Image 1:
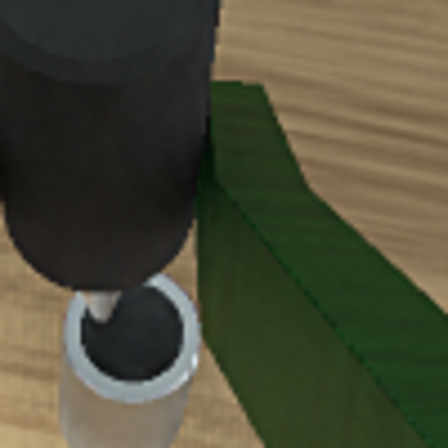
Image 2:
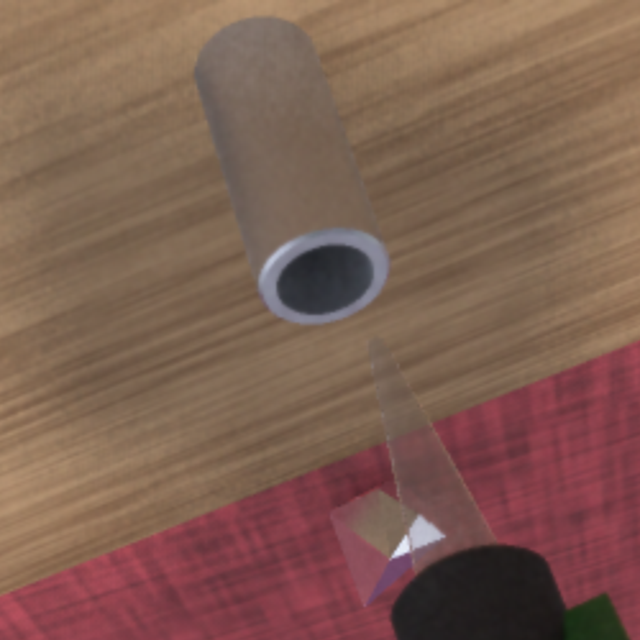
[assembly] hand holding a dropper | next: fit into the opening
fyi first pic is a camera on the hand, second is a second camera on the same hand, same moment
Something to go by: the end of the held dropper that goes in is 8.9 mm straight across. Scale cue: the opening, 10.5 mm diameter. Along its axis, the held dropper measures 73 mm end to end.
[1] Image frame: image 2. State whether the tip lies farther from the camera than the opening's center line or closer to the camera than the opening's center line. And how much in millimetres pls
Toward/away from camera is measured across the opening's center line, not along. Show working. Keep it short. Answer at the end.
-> Image 2: tip at [375, 343], opening at [325, 280]
Image 1: tip at [101, 311], opening at [132, 331]
Let g be the gap along the axis, d the offset away from image 2's camera, and s the offset to the right in image 2
s ≈ 2.8 mm
In image 2 it looks 7.3 mm out along the axis: 0.76 g + 0.65 d - 0.01 s = 7.3
In image 1 it looks 1.3 mm out along the axis: 0.29 g + 0.95 d + 0.14 s = 1.3
Solving: g = 11.9 mm, d = -2.7 mm
=> Closer, 2.7 mm
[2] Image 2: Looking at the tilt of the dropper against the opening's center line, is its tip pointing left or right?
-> Left
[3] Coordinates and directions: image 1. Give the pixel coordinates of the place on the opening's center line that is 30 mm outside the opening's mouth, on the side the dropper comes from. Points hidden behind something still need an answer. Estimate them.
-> [147, 230]
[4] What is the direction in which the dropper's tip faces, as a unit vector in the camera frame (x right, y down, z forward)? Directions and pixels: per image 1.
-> [0.02, 0.41, 0.91]
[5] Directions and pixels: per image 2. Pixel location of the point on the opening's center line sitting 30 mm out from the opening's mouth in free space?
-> [401, 513]
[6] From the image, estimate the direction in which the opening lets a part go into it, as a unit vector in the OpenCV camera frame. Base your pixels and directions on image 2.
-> [-0.29, -0.84, 0.45]
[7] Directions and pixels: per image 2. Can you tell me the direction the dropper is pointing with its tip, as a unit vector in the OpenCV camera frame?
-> [-0.31, -0.82, 0.47]
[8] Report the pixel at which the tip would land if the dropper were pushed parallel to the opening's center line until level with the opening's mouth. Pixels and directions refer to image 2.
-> [346, 256]
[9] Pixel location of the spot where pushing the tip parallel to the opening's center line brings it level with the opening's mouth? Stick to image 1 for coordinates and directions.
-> [97, 346]
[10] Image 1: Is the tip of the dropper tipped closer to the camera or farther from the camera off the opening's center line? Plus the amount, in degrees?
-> Farther, 1°
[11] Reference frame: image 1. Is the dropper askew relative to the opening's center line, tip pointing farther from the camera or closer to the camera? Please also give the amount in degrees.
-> Farther, 1°
